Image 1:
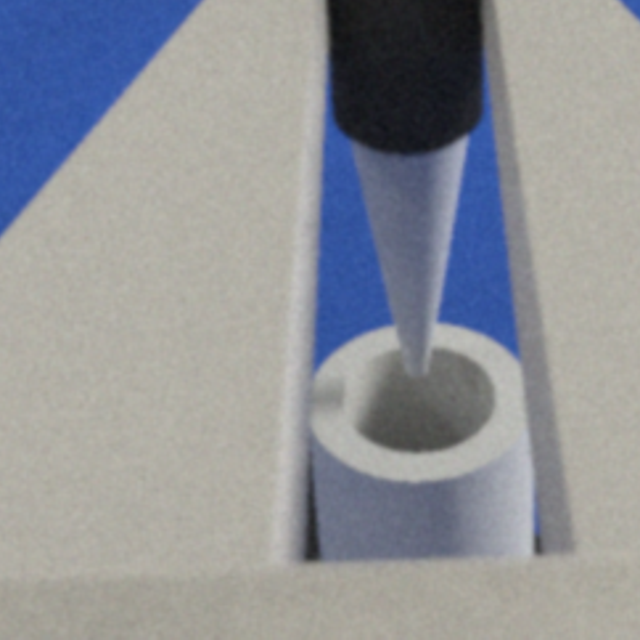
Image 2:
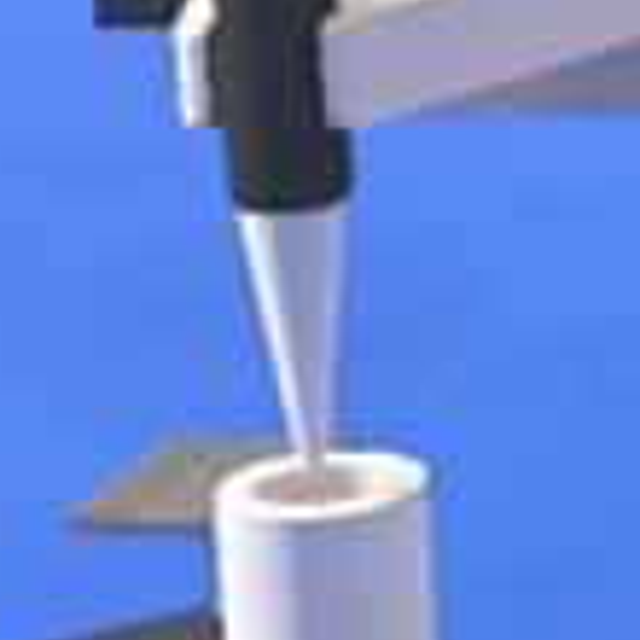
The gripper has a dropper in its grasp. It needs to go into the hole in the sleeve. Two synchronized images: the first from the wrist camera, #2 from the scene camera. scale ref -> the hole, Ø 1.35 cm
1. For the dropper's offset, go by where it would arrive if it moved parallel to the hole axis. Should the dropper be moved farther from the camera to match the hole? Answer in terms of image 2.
Yes

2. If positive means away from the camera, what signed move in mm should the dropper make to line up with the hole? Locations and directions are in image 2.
+1.7 mm

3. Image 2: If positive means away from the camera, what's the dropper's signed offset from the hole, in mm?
-1.7 mm
